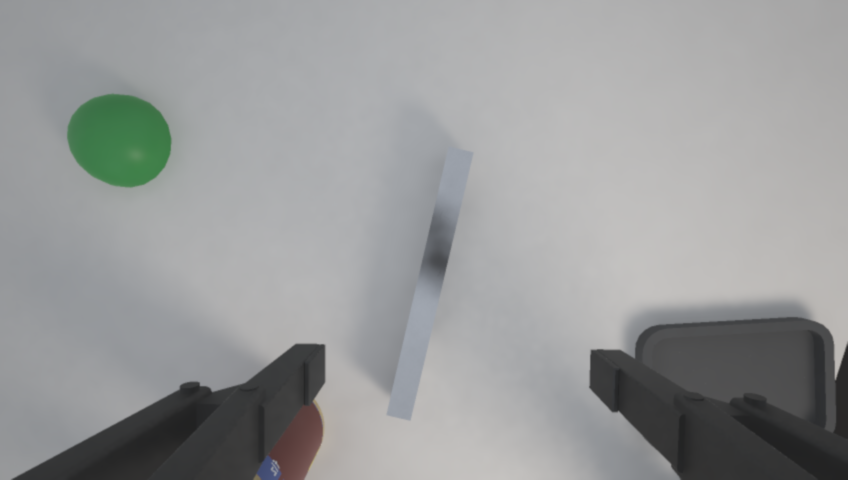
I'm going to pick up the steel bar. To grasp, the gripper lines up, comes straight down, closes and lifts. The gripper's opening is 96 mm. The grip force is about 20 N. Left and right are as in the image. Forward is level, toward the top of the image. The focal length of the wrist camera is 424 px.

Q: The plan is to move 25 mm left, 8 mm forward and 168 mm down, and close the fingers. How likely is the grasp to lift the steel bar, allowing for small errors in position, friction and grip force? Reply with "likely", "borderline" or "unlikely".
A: likely

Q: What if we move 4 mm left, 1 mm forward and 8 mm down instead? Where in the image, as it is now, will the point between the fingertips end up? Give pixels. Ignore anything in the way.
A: (444, 355)

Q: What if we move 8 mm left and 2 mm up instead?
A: (434, 368)

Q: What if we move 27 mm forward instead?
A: (457, 292)

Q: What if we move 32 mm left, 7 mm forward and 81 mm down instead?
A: (390, 302)

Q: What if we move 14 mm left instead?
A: (418, 365)

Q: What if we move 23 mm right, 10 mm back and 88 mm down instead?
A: (487, 330)

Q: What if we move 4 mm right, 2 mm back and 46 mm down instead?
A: (458, 336)

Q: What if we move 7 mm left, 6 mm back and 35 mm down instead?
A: (437, 351)
